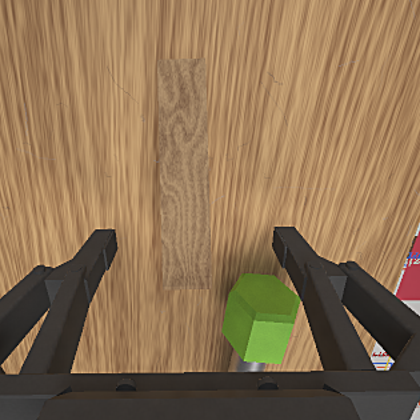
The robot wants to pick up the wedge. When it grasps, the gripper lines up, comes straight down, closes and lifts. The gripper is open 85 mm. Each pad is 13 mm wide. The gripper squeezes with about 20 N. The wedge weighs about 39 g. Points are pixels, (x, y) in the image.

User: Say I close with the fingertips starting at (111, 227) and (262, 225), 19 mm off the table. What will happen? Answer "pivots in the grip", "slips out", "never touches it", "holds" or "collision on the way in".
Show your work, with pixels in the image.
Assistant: Way in: clear.
The fingers overlap it by 25 mm from their tips.
Width at the pads: 23 mm
Once gripped, the pads press on it head-on.
Weight: about 39 g
Center of mass: (185, 194), 19 mm horizontally from the middle of where it's gripped
The pads can hold that.
Answer: holds
